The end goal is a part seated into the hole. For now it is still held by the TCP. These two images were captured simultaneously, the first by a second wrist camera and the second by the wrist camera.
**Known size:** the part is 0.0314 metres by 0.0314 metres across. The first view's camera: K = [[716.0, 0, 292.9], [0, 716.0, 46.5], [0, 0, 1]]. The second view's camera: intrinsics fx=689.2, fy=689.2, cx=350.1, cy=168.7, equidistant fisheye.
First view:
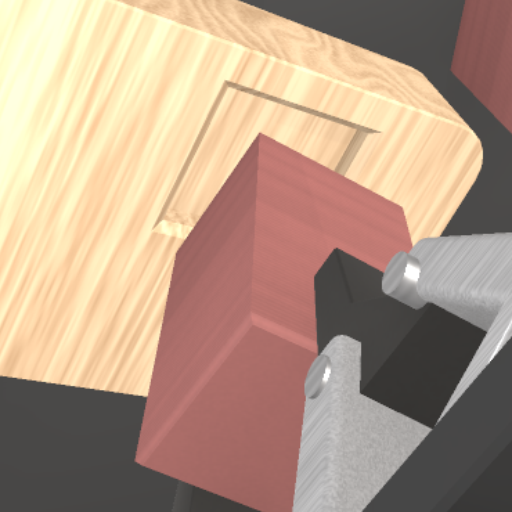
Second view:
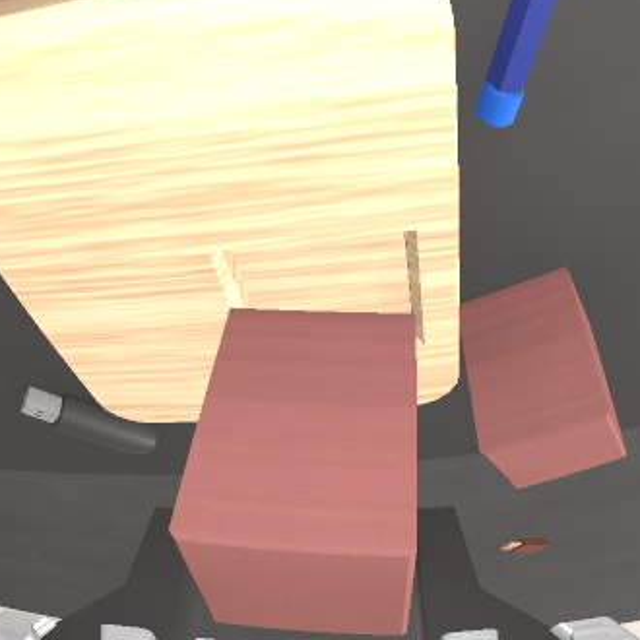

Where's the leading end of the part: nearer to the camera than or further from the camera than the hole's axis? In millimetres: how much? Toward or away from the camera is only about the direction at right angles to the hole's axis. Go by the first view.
1 mm further

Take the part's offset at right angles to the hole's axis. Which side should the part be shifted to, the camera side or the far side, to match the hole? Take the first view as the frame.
The camera side, 1 mm.

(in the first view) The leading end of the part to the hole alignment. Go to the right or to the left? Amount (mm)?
1 mm left

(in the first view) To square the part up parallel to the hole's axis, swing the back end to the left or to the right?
Right

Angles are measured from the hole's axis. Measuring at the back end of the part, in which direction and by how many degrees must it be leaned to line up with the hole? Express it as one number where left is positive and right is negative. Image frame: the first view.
-11.7°

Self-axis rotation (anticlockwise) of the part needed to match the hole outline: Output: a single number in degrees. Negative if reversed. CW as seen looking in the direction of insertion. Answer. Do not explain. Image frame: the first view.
5.3

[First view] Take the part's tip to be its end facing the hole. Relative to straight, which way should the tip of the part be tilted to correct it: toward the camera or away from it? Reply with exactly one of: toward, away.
toward

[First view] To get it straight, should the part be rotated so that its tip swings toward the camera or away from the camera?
Toward the camera
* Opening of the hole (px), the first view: (268, 181)
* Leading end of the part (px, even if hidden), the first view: (288, 227)
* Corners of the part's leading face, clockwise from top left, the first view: (261, 135), (395, 205), (311, 308), (183, 248)
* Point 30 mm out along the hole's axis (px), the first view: (304, 282)
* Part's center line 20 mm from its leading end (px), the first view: (289, 303)
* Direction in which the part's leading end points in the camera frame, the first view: [-0.02, -0.40, 0.92]
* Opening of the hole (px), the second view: (325, 304)
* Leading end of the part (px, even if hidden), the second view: (326, 370)
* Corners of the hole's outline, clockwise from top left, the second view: (221, 258), (405, 238), (414, 341), (261, 355)
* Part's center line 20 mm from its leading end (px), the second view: (315, 458)
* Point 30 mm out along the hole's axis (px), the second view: (329, 444)
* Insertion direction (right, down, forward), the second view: [-0.04, -0.67, 0.74]
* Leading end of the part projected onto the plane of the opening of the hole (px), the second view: (325, 307)
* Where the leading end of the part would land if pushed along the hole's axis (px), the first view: (272, 183)

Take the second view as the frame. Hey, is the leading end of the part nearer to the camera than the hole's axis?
No

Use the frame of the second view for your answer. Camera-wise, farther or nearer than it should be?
Farther
